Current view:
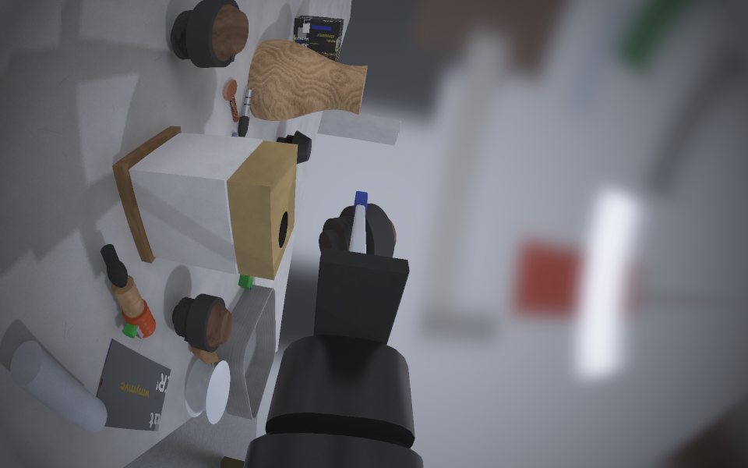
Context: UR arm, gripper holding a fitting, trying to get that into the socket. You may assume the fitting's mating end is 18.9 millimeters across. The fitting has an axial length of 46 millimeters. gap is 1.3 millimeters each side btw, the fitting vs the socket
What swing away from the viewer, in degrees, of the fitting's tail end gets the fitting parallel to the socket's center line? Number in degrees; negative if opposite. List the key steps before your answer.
If it were straight, the fitting would be seen about 86° from end-on
It's seen about 115° from end-on
Its tail end leans 115 - 86 = 29° away from the viewer, so its tip points toward the viewer
Final answer: -29

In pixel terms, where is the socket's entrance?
(283, 229)

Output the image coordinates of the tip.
(325, 246)

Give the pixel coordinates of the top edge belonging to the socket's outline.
(286, 211)

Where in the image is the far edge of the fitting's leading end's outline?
(319, 247)

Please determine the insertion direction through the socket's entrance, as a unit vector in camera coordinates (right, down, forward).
[-0.98, -0.15, -0.09]

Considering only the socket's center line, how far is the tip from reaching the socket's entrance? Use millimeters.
24.7 mm

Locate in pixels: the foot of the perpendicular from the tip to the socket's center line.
(325, 236)

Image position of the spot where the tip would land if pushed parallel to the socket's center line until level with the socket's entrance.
(286, 240)

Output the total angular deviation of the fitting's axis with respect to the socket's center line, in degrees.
35°
